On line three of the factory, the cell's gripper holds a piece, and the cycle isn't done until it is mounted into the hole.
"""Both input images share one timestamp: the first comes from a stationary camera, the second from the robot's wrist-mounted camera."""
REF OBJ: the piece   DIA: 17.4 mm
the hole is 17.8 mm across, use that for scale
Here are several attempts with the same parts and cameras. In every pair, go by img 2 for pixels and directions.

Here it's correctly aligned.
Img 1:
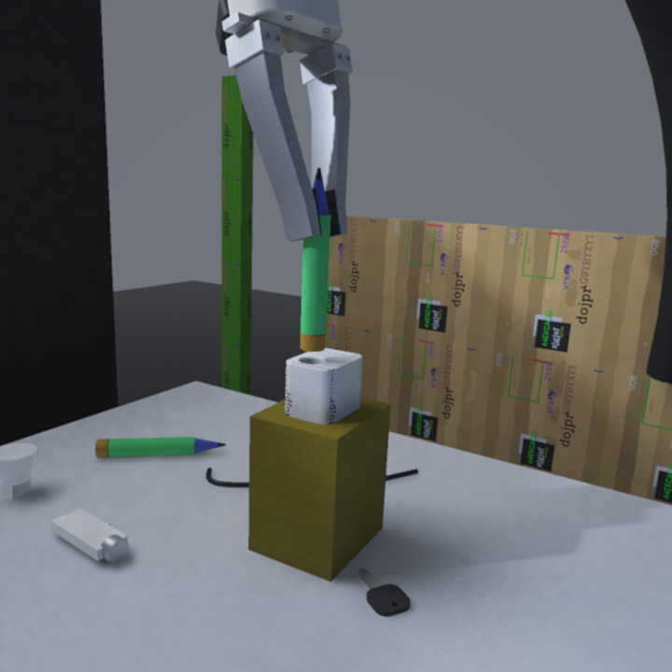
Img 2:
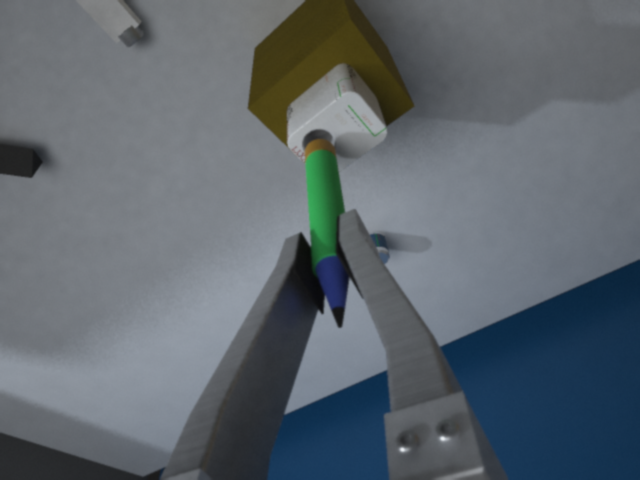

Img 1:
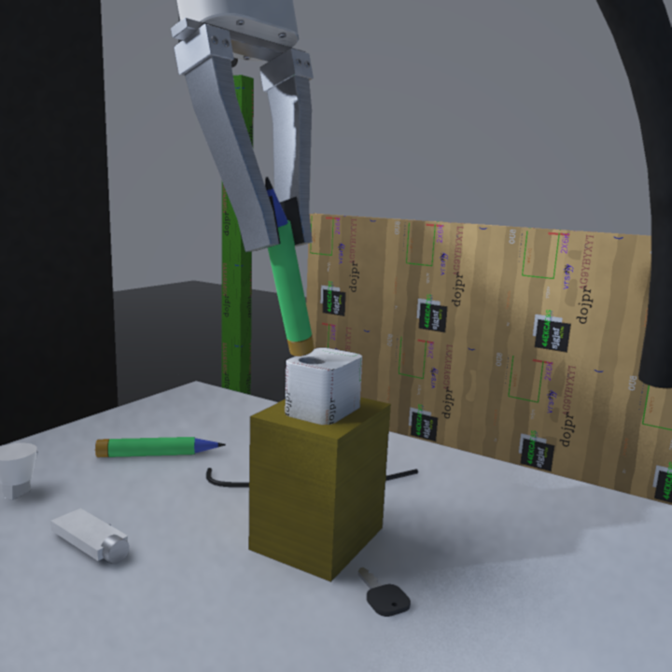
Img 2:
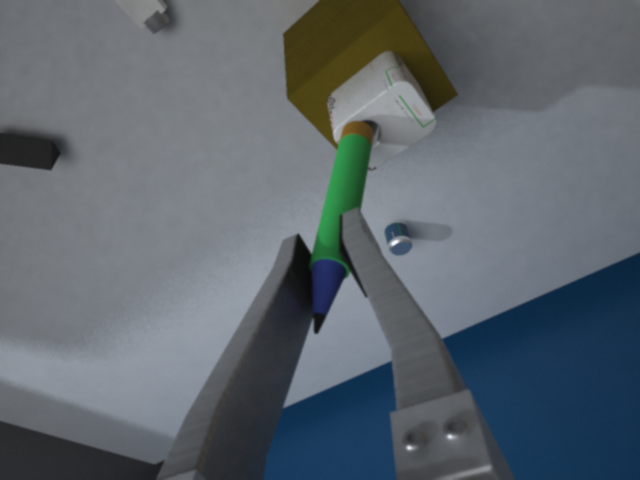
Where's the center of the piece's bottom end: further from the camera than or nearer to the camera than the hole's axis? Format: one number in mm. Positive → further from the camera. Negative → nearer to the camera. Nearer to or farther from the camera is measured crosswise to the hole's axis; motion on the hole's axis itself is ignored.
-7
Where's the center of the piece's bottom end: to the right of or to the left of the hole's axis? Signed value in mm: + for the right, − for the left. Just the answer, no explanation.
-4
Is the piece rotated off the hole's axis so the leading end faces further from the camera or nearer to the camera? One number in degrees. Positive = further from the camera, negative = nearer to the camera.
-3
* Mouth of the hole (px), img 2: (365, 135)
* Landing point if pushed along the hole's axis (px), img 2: (356, 127)

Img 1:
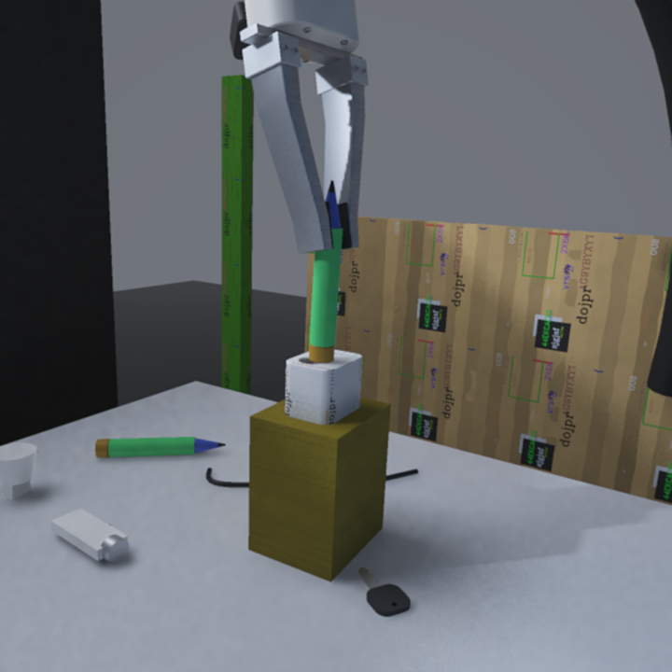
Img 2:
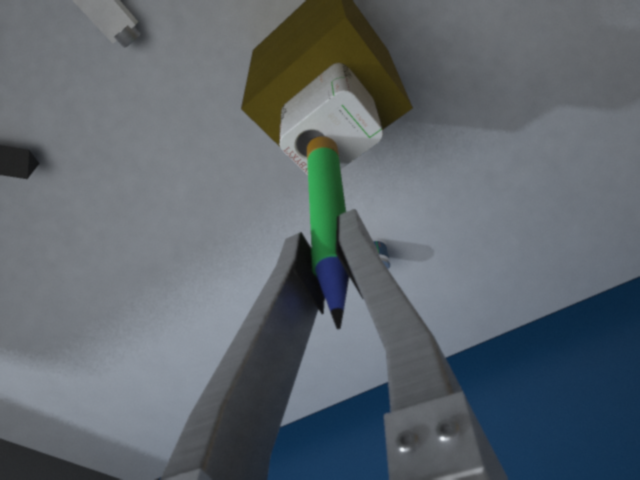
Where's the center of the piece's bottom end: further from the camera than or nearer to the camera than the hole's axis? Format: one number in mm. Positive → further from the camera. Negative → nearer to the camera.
+3
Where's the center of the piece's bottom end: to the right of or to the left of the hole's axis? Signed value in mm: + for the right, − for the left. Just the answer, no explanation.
+5
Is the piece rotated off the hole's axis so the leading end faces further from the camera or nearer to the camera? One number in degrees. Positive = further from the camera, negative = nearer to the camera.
-3
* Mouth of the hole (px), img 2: (312, 145)
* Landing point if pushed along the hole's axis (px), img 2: (322, 148)
